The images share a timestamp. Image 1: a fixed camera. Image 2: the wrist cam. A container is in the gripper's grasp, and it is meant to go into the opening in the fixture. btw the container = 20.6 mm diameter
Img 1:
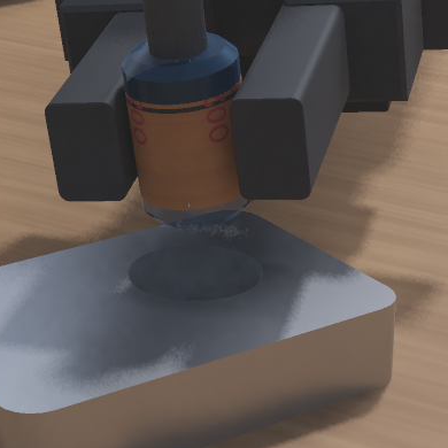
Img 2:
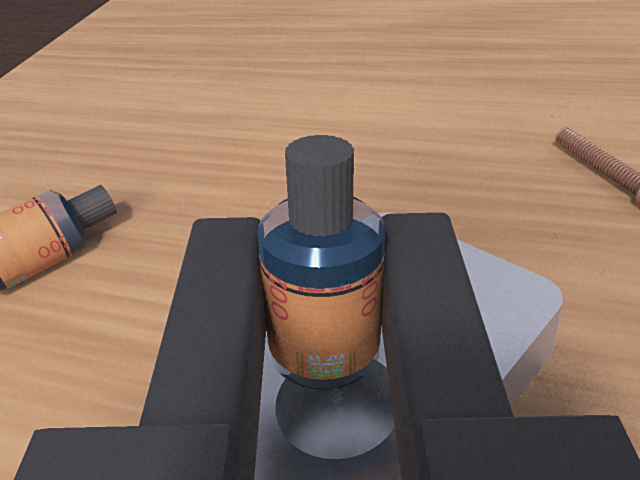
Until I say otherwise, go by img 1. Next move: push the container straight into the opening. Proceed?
No. Tilt the container's upper end 7° right and 4° away from the camera, pivoting on its lower end. Then guide it straight in.
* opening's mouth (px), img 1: [195, 271]
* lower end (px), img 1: [199, 207]
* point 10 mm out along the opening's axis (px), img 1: [195, 222]
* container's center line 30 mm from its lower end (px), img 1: [179, 52]
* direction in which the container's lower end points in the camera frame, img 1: [0.12, 0.86, 0.50]
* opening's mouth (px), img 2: [337, 401]
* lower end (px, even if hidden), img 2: [324, 354]
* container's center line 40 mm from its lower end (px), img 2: [319, 166]
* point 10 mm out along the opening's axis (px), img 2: [332, 370]
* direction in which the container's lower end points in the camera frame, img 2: [0.02, 0.81, 0.58]
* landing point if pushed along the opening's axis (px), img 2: [332, 397]
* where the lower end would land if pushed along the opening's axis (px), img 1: [200, 274]
